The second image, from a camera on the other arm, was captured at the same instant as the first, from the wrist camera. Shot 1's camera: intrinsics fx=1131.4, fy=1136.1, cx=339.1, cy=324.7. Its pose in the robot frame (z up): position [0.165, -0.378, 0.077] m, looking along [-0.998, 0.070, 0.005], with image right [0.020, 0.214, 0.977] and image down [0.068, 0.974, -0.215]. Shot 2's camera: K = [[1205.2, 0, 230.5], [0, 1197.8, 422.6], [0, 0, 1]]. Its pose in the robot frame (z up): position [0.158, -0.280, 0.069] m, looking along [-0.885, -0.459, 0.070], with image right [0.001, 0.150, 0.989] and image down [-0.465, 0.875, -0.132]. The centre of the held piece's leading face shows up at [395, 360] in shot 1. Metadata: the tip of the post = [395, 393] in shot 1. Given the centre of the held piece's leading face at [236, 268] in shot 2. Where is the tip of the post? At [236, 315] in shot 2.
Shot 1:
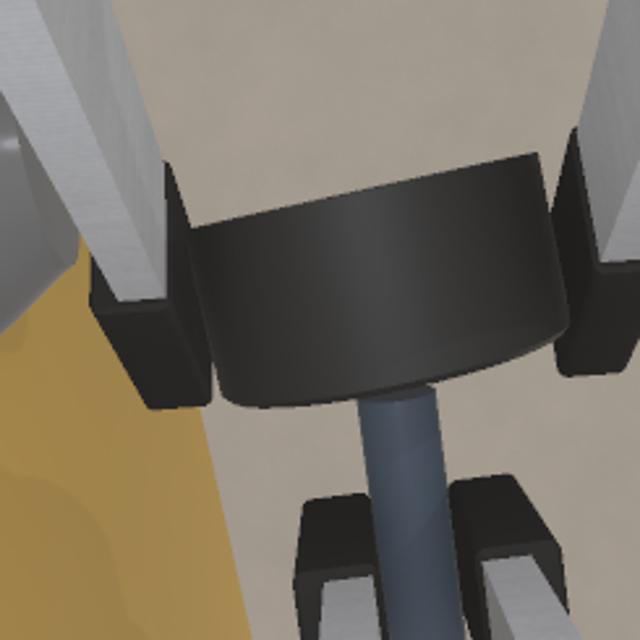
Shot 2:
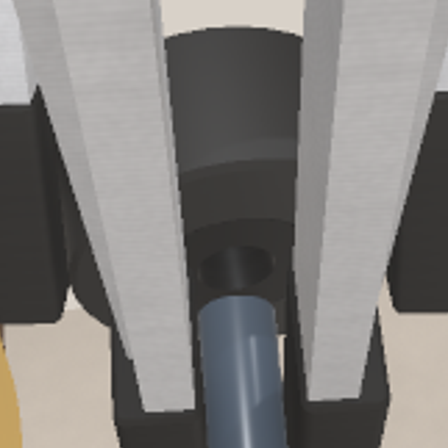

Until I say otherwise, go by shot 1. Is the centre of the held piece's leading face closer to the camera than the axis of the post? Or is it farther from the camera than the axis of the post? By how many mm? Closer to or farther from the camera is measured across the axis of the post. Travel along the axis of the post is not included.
Closer, 3.4 mm

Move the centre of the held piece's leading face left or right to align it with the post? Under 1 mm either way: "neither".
neither
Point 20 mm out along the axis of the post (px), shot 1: [373, 223]
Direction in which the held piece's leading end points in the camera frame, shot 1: [0.21, 0.97, 0.12]
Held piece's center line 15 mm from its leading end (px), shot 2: [218, 168]
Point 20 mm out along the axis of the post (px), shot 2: [225, 180]
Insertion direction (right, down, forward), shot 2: [0.07, 0.91, -0.42]
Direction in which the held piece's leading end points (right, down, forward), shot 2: [0.15, 0.90, -0.42]
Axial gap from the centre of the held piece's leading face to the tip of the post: 4.5 mm
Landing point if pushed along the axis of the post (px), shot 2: [239, 300]
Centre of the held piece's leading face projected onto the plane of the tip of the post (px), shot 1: [400, 399]
